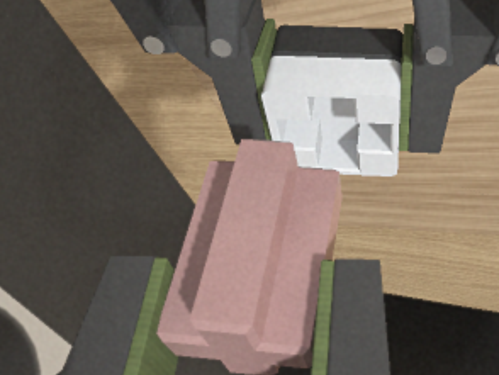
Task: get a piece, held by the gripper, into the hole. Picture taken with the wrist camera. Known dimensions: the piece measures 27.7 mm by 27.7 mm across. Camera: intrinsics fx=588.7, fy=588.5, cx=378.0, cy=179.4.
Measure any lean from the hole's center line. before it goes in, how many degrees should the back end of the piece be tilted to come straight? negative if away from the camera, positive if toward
+2°
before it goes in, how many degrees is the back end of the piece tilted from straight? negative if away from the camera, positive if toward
-2°
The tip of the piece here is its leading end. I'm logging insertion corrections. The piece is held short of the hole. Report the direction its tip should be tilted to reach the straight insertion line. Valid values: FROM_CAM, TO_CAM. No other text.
FROM_CAM
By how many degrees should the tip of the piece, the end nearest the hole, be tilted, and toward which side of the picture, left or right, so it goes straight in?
2° to the left
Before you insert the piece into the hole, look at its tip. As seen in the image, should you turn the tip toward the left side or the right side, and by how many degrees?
The left side, 2 degrees
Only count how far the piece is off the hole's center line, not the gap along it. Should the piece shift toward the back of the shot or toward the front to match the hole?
Toward the back
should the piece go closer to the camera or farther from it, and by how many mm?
farther from the camera, 7.0 mm
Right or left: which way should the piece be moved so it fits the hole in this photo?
right
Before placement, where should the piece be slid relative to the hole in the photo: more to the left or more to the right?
It should be slid more to the right.
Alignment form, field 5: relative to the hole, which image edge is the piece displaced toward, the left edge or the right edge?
Left edge
